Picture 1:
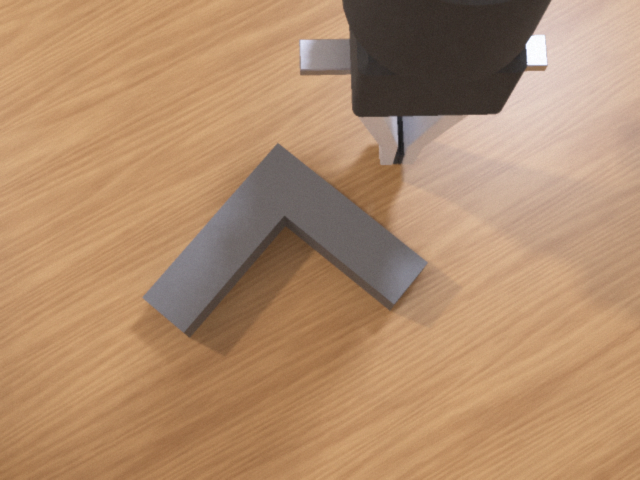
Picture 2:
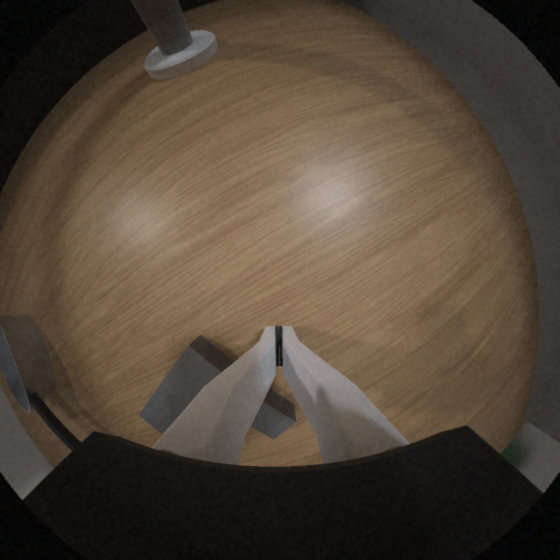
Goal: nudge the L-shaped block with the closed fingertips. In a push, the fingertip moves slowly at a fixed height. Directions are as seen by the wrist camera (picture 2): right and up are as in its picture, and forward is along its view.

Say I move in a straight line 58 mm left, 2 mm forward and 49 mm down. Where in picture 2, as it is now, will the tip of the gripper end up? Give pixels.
(204, 396)

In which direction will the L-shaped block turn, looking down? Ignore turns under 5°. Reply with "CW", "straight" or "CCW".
straight
